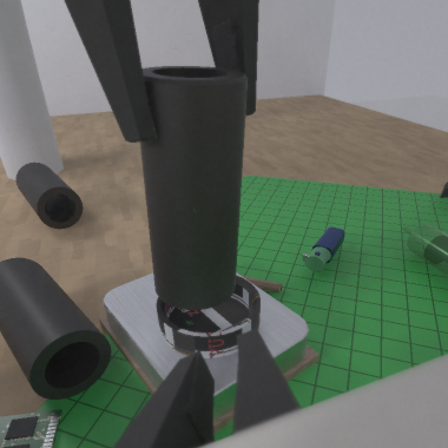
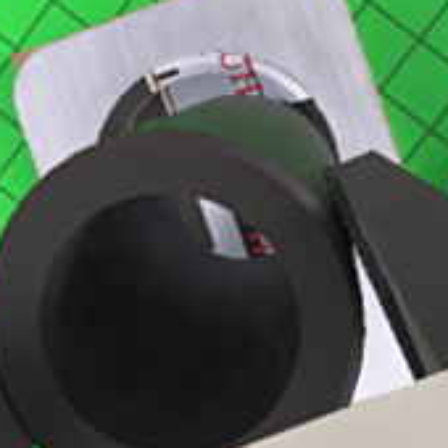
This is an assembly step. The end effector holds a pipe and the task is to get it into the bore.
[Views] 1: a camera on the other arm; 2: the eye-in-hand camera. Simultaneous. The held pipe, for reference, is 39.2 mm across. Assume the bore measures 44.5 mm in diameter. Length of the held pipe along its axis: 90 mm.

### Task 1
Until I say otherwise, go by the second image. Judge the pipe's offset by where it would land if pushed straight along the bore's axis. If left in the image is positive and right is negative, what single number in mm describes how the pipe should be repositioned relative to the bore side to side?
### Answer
+5.9 mm
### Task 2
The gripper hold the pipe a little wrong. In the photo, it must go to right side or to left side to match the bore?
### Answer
Left side
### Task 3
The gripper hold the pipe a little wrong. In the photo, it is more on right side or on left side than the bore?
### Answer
Right side
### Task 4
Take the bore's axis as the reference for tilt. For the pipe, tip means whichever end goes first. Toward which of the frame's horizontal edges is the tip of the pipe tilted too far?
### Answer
Toward the bottom edge
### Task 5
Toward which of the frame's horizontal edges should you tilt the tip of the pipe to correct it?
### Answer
Toward the top edge
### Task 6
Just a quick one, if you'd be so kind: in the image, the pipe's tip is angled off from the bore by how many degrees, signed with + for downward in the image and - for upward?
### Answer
+2°
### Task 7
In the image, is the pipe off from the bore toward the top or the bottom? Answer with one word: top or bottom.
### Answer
bottom
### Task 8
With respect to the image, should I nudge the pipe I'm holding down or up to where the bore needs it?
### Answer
up
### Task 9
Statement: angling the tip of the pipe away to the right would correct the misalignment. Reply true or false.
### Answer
false
